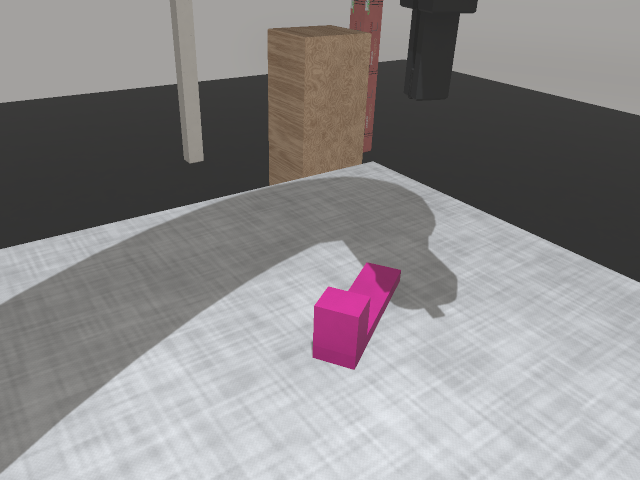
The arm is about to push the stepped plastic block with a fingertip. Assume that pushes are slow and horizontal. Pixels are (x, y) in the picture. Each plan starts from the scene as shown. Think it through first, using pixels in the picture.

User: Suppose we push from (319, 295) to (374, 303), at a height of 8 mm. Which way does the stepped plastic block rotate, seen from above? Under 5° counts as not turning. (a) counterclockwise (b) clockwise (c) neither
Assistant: Center of mass: (354, 313)
Looking along the push, its line passes 28 mm left of the center of mass.
Pushing on the left turns it clockwise.
Answer: b

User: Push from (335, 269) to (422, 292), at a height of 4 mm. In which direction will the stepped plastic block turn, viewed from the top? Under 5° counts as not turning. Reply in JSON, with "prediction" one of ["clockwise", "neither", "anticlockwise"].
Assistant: Center of mass: (354, 313)
Looking along the push, its line passes 72 mm left of the center of mass.
Pushing on the left turns it clockwise.
Answer: {"prediction": "clockwise"}

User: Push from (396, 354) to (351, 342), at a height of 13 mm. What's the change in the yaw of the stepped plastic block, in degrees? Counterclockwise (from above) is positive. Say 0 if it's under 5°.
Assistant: Center of mass: (354, 313)
Looking along the push, its line passes 33 mm left of the center of mass.
Pushing on the left turns it clockwise.
Answer: -20

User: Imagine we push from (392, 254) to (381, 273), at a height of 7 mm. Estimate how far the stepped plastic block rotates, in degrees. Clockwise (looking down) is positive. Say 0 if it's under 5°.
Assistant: Center of mass: (354, 313)
The line of the push goes through the center of mass.
That leaves almost no lever to turn it.
Answer: 0

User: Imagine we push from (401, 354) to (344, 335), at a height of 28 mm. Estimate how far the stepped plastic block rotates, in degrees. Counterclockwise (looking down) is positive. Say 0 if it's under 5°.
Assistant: Center of mass: (354, 313)
Looking along the push, its line passes 46 mm left of the center of mass.
Pushing on the left turns it clockwise.
Answer: -16
